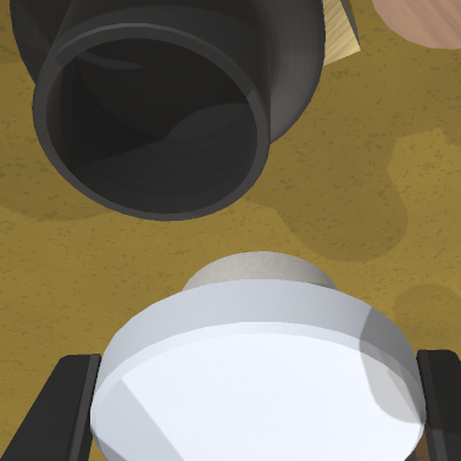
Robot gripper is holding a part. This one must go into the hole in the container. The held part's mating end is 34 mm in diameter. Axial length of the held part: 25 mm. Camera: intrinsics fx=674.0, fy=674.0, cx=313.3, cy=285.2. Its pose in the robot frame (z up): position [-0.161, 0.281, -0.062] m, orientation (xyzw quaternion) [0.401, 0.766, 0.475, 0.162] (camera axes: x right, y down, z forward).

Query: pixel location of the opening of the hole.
(154, 135)
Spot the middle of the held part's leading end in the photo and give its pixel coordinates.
(261, 311)
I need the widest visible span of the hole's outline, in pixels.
216
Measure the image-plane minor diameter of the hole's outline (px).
169
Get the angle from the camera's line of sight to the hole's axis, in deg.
36
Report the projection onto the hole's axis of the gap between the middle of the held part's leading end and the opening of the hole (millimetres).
22.0
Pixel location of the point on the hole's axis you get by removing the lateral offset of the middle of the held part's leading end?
(136, 224)
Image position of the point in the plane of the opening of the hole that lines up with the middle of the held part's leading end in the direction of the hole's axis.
(262, 224)
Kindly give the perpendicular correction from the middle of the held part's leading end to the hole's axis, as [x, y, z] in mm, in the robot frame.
[-5.3, -25.4, -6.0]
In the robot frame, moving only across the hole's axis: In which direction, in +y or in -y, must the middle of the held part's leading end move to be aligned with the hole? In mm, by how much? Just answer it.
25.4 mm -y
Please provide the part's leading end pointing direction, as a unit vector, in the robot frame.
[0.15, 0.22, -0.96]
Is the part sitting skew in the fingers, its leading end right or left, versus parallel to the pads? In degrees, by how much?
1 degree left
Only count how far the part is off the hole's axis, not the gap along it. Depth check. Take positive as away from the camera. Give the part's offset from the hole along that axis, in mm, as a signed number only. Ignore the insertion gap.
+17.0
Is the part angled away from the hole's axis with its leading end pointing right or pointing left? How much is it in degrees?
0 degrees
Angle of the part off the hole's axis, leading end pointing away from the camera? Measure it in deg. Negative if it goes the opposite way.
+3
